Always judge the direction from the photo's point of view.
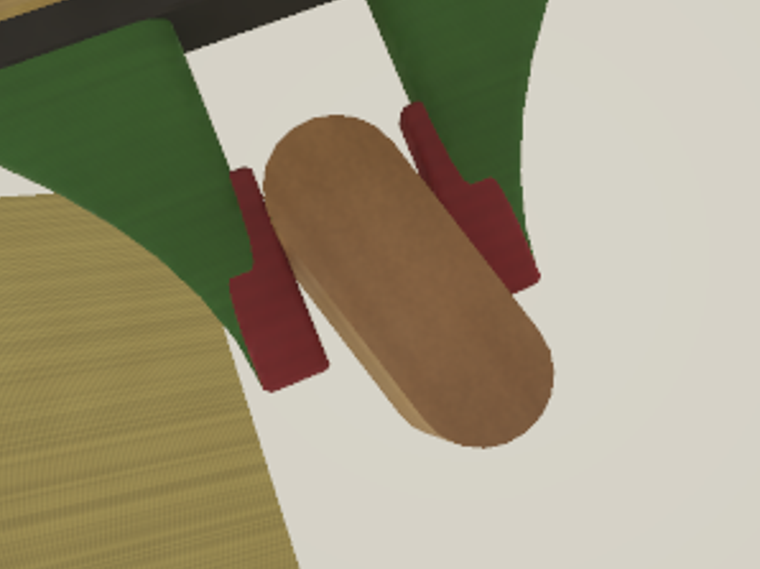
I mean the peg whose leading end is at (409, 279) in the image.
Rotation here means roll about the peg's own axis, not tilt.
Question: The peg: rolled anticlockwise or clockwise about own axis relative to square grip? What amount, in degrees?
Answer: 15.4° anticlockwise
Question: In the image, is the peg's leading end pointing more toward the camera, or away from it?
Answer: toward
